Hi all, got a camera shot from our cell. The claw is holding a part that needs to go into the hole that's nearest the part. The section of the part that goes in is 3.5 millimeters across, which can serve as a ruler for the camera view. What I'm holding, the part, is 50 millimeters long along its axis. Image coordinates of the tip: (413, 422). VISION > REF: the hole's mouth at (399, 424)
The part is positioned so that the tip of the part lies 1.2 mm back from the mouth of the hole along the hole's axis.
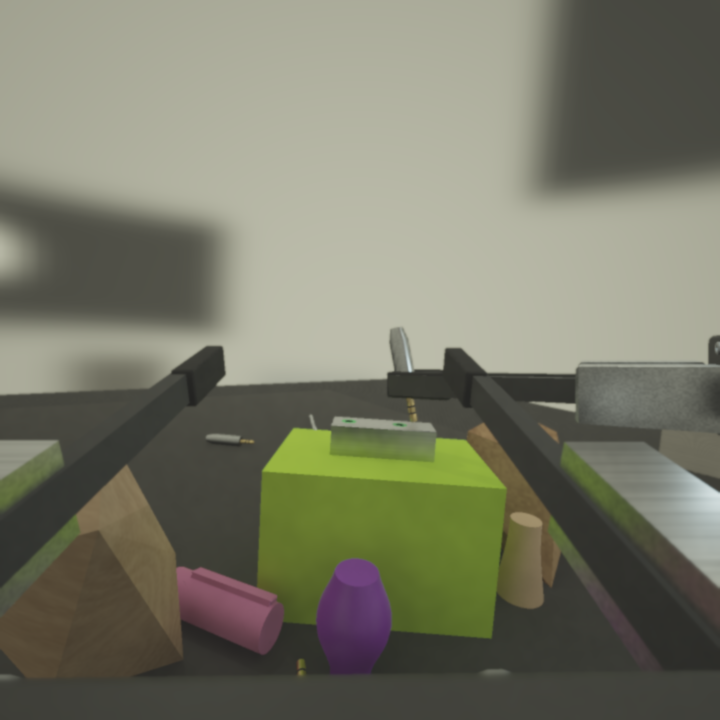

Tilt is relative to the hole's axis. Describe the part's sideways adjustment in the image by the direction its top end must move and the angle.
Right, 15°

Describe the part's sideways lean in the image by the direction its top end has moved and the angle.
Left, 15°

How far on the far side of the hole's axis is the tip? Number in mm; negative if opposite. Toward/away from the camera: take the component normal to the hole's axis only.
4

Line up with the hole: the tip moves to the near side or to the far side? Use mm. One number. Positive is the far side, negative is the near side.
-4
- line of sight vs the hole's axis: 76°
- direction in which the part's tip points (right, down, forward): [0.18, 0.98, -0.05]
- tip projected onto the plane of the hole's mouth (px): (413, 424)
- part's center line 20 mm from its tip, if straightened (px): (416, 383)
